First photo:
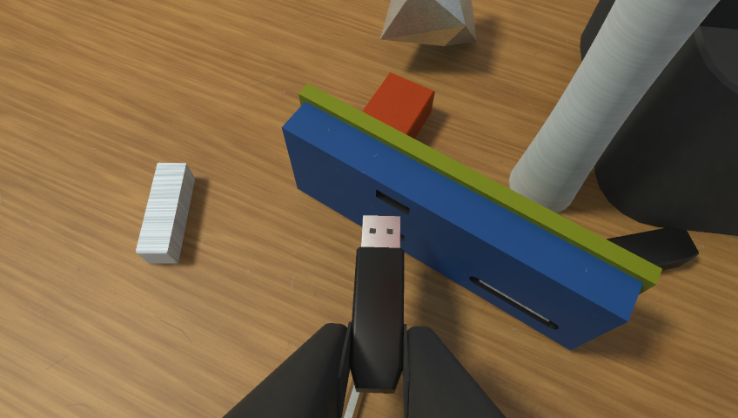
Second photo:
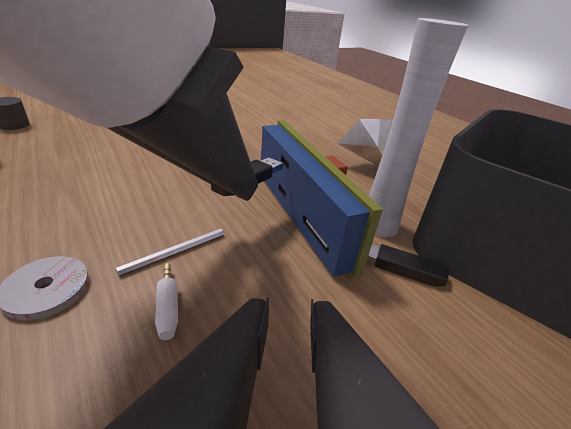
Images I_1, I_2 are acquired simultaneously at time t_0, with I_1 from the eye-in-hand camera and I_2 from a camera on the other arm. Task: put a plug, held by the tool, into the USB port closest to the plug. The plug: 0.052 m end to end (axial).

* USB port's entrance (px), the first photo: (392, 202)
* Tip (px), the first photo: (381, 218)
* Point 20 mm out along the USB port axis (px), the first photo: (358, 250)
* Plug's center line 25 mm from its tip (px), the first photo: (379, 293)
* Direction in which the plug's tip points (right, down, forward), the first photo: [0.04, -0.85, 0.52]
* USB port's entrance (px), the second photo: (284, 162)
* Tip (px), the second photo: (275, 163)
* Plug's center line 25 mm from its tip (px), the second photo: (250, 174)
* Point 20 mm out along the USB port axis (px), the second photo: (256, 165)
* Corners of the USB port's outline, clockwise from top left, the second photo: (281, 154), (289, 162), (288, 170), (280, 161)
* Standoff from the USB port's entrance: 7 mm
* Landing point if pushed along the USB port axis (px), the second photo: (285, 162)
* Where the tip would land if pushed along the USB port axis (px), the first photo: (393, 202)

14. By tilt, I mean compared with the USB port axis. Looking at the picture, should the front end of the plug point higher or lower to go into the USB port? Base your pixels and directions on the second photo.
lower

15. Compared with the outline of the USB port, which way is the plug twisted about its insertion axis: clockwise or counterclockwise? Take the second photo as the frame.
It's twisted counterclockwise.

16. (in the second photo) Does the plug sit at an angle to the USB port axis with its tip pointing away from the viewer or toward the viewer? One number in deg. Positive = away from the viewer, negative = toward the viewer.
+28

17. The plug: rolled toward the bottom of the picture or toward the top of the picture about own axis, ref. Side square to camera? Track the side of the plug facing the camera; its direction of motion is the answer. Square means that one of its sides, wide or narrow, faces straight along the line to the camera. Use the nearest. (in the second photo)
Down

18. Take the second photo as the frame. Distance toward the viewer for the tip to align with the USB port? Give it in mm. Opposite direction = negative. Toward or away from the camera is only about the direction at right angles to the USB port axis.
0

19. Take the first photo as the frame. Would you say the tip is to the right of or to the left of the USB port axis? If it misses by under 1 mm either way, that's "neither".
neither
